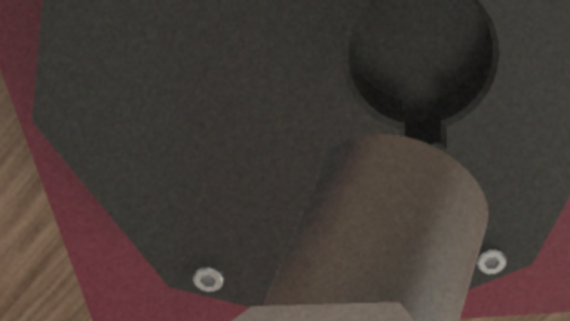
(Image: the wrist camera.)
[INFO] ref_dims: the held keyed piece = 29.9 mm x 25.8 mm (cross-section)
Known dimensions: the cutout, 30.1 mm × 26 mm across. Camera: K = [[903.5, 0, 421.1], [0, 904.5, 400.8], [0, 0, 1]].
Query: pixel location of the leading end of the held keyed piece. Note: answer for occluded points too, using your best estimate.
(405, 194)
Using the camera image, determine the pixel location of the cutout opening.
(420, 59)
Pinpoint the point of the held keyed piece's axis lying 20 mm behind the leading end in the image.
(367, 302)
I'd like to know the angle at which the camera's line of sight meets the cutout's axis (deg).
24 deg
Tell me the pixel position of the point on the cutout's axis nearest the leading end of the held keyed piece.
(437, 174)
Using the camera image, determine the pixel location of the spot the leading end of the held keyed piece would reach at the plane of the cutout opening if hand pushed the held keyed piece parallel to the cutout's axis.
(394, 76)
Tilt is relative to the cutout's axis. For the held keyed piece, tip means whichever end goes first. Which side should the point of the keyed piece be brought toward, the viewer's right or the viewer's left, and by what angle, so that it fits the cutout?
The viewer's left, 20°
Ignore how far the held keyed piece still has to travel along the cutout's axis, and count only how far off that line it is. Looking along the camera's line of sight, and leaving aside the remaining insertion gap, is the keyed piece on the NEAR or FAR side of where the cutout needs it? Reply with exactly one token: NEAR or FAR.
FAR
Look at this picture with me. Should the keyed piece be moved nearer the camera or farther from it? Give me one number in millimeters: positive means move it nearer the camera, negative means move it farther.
+3 mm
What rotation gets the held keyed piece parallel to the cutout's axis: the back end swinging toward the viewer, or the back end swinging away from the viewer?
Toward
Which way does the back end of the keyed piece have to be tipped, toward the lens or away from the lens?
Toward the lens
